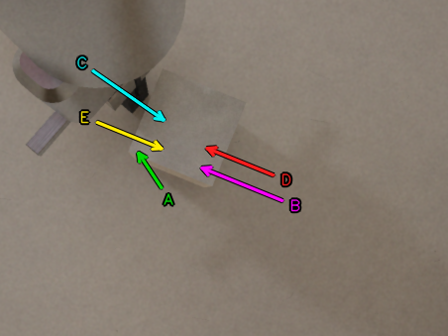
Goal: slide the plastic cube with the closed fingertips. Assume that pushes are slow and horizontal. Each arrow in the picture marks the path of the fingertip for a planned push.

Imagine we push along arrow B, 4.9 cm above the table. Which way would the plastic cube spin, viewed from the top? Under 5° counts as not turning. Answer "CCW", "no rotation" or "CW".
CW
